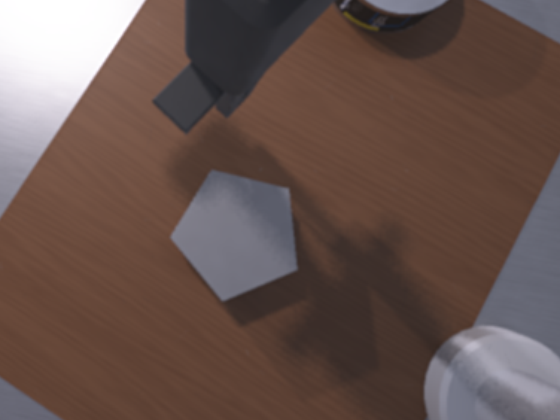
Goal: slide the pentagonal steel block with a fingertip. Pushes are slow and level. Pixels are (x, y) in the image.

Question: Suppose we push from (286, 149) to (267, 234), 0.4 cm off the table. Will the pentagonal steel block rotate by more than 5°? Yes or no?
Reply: Yes
